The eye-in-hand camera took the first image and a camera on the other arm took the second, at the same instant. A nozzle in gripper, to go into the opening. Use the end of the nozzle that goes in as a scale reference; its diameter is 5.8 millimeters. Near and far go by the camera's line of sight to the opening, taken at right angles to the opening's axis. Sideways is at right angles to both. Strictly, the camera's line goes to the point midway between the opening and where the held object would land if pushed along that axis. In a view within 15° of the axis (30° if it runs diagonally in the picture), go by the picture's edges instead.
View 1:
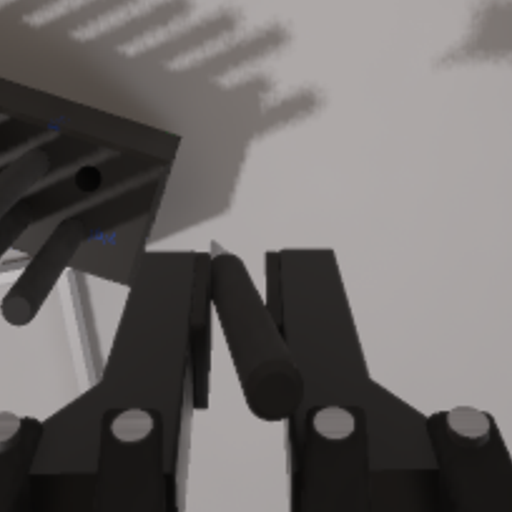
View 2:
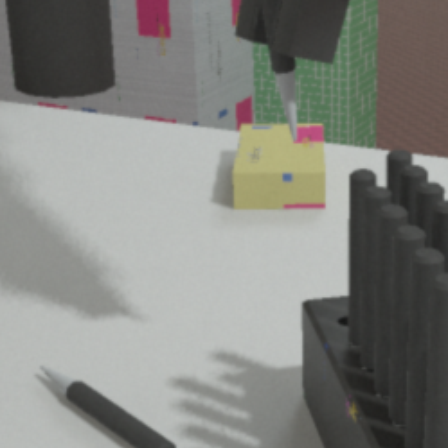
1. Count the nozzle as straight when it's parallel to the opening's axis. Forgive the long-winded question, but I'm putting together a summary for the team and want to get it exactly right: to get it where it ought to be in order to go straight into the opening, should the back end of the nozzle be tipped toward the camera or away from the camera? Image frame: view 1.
Away
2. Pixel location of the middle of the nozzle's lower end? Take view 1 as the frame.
[213, 243]
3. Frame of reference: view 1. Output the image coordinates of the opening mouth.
[88, 178]
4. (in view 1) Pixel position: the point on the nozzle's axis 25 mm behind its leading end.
[229, 283]
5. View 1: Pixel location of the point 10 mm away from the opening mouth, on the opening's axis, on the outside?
[79, 189]
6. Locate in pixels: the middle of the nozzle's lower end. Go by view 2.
[294, 140]
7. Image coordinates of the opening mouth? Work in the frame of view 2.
[349, 321]
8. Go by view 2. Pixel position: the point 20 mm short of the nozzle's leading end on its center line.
[284, 68]
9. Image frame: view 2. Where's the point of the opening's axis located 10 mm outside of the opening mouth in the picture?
[349, 287]
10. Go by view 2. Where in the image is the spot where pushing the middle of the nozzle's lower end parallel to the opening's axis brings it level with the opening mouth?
[297, 279]
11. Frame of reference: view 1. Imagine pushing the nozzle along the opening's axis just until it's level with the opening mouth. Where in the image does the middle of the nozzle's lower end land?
[221, 185]
